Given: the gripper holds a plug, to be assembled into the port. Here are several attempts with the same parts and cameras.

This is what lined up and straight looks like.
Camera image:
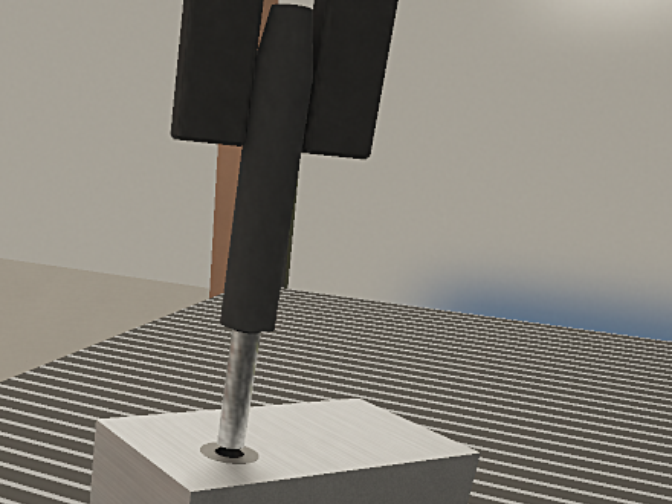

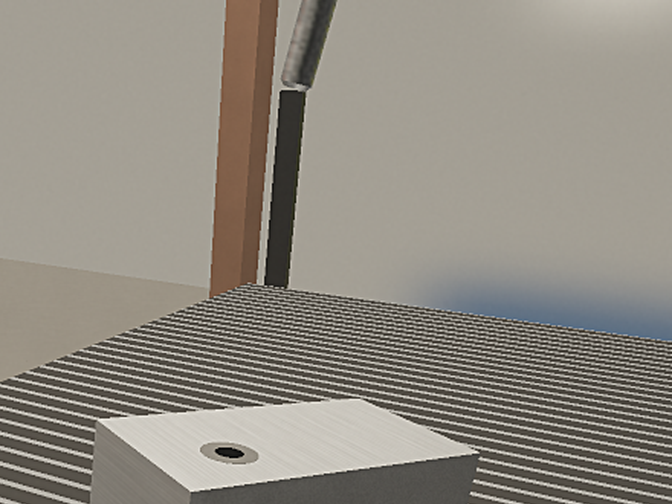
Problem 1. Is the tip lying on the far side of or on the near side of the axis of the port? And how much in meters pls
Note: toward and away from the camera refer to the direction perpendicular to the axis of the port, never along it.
0.0027 m to the near side
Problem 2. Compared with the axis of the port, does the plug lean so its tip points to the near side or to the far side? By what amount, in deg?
6 degrees to the far side
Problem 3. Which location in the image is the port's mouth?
(229, 452)
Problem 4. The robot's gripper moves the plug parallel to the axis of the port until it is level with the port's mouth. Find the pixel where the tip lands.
(240, 461)

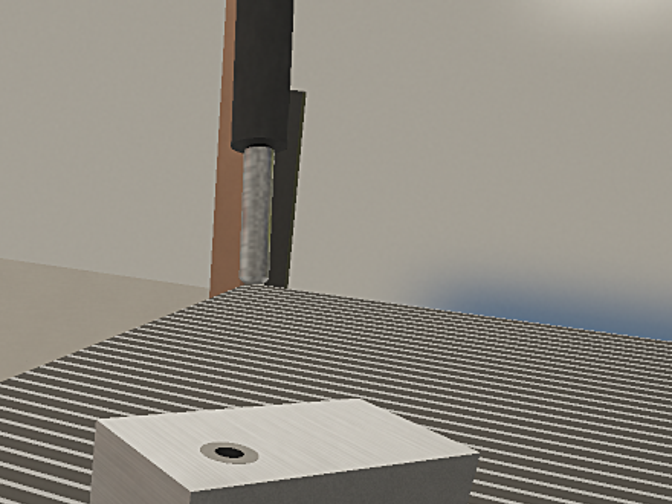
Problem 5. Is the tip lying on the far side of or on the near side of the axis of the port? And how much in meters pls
0.0000 m
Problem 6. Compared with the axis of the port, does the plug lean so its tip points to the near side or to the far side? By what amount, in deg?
17 degrees to the near side
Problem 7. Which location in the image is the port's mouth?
(229, 452)
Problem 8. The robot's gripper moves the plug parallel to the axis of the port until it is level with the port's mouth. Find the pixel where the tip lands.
(230, 452)

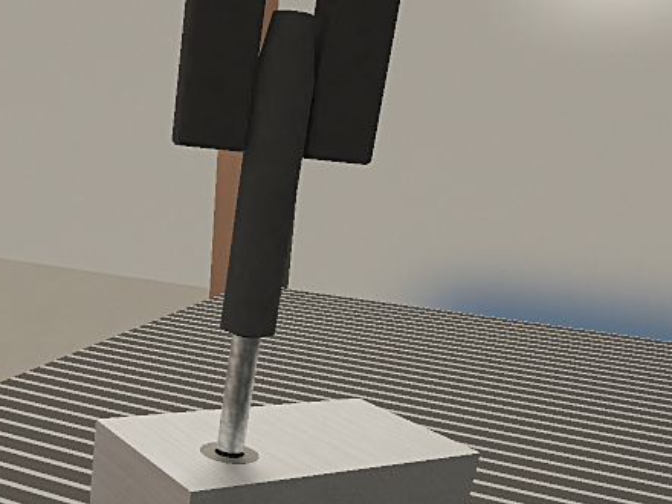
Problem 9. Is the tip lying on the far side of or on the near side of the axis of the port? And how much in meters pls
0.0000 m
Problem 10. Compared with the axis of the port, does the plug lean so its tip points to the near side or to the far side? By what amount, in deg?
0 degrees
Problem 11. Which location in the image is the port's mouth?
(229, 452)
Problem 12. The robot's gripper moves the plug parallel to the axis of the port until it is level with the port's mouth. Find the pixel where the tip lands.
(229, 452)

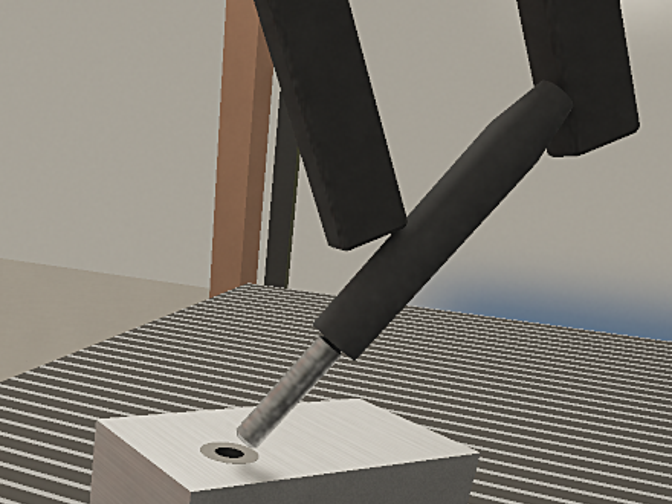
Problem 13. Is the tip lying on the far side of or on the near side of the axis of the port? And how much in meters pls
0.0042 m to the near side
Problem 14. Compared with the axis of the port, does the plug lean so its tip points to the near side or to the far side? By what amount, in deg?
5 degrees to the near side
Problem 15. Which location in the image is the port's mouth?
(229, 452)
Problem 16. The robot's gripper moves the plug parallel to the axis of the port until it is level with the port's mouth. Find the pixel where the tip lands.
(240, 464)

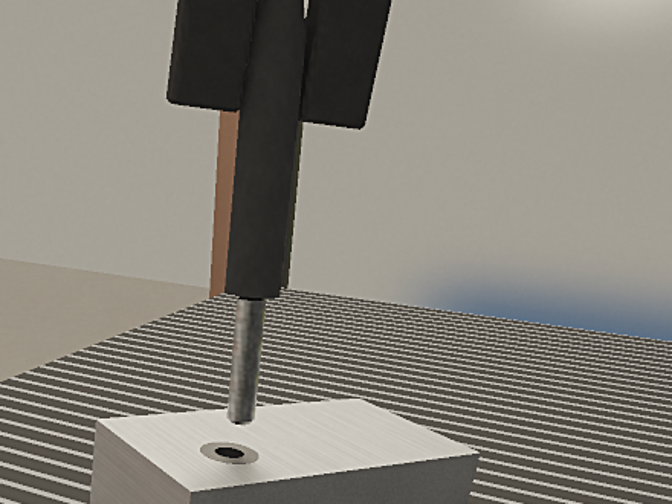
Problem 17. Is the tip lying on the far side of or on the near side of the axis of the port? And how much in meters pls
0.0006 m to the near side
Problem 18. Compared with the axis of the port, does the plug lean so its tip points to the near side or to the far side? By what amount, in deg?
4 degrees to the near side
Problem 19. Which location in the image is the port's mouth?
(229, 452)
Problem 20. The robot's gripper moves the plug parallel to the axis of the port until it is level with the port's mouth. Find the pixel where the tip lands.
(235, 455)

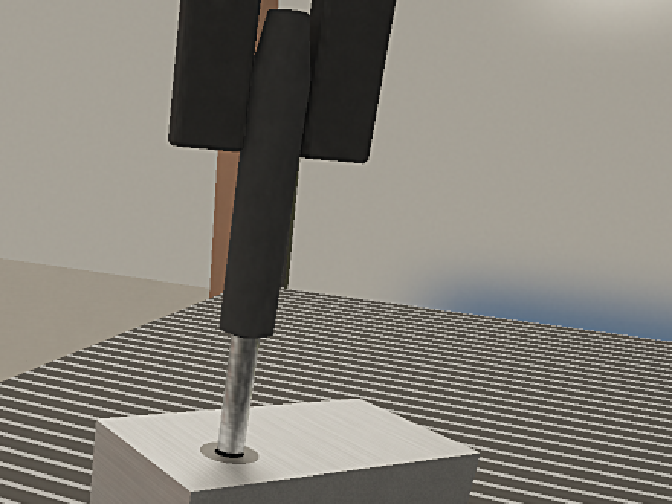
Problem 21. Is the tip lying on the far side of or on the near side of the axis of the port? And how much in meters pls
0.0000 m
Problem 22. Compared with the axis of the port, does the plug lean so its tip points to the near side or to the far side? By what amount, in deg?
1 degree to the far side
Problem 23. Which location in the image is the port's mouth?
(229, 452)
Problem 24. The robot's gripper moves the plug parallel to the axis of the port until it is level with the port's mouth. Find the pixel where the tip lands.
(230, 453)

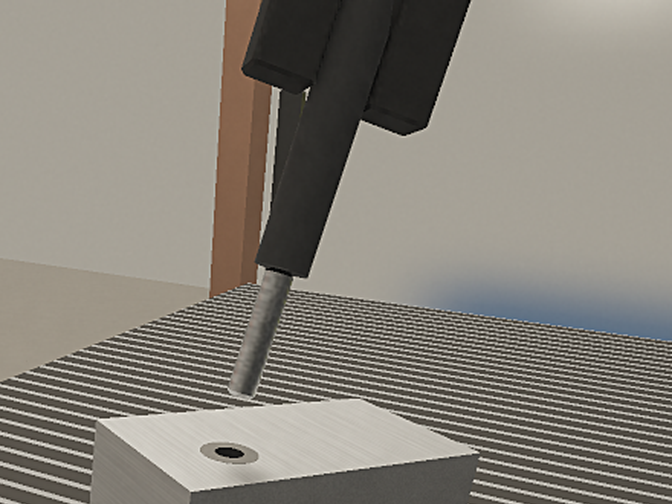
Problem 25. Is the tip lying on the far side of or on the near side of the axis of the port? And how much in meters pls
0.0022 m to the near side
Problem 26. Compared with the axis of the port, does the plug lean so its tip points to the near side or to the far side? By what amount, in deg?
12 degrees to the near side
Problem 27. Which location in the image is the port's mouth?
(229, 452)
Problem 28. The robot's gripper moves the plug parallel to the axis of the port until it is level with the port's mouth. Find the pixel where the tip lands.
(231, 458)
